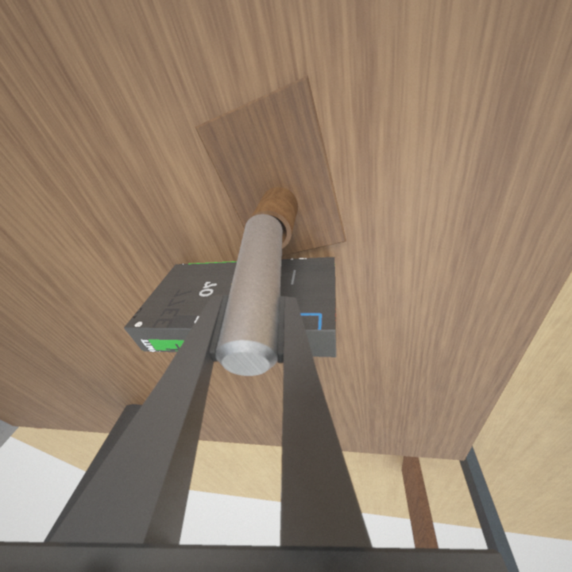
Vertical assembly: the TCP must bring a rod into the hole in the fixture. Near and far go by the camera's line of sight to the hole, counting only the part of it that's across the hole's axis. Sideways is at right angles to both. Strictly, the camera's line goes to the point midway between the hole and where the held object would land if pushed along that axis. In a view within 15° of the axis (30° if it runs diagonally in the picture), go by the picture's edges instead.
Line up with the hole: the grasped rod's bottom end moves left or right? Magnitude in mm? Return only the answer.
Right, 3 mm

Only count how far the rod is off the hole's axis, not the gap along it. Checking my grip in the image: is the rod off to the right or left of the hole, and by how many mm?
Left, 3 mm

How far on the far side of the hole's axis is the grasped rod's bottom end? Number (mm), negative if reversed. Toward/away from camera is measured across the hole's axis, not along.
-6

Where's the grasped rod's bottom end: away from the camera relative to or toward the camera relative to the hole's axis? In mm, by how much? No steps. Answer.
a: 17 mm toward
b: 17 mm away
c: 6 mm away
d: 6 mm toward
d

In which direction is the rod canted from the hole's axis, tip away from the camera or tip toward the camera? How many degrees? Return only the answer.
Toward, 1°
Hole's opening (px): (269, 232)
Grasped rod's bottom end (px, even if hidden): (264, 228)
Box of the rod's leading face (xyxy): [250, 216, 278, 240]
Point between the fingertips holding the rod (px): (254, 300)
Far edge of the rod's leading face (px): (259, 239)
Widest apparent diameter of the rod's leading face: 28 px
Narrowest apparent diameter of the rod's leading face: 24 px
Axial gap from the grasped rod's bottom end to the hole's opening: 9 mm
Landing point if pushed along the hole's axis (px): (267, 220)
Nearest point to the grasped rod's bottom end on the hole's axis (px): (265, 241)
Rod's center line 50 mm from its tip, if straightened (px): (230, 305)
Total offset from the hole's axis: 6 mm
